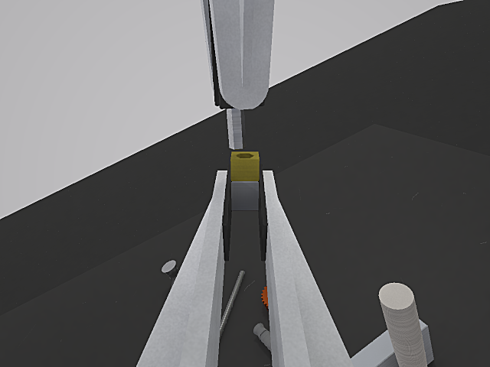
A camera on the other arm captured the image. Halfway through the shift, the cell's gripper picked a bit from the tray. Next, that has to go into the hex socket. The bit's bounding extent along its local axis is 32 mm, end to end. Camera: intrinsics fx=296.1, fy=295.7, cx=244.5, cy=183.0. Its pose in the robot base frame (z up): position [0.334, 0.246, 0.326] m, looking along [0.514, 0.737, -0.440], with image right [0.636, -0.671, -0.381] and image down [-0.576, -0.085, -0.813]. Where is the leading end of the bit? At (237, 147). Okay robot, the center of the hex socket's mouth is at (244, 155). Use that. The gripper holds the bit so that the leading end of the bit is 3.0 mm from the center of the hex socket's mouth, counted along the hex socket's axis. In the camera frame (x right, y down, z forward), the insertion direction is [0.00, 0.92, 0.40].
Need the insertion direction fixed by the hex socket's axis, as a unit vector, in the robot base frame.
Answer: [-0.32, 0.21, -0.92]
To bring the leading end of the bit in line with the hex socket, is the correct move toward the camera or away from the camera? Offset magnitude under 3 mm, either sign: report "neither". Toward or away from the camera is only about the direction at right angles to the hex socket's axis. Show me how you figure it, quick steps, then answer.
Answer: Leading end at (237, 147), hex socket at (244, 155)
Gap along the axis ≈ 3.0 mm
Pushed straight in, it lands at (237, 154)
Its miss has a component of 0.6 px away from the camera
Scale that way ≈ 0.73 px/mm
Offset = 0.6 / 0.73 = 0.8 mm
Answer: neither
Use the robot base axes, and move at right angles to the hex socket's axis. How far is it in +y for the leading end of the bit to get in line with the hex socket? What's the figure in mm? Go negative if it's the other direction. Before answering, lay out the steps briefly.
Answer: Move right ≈ 3.0 mm, along [0.65, -0.66, -0.38]
Move away from the camera ≈ -0.8 mm, along [0.69, 0.72, -0.08]
y: 3.0 × -0.66 + -0.8 × 0.72 = -2.6 mm
Answer: -2.6
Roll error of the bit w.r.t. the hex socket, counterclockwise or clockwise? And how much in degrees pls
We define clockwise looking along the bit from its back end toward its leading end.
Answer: Hard to tell from this view: probably between 16 deg clockwise and 12 deg counterclockwise. I'd look again from closer, or from another side.
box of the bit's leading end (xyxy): [231, 146, 244, 149]
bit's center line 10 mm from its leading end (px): (236, 124)
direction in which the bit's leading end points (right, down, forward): [0.05, 0.92, 0.38]
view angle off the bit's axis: 74 deg
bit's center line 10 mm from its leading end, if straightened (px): (237, 124)
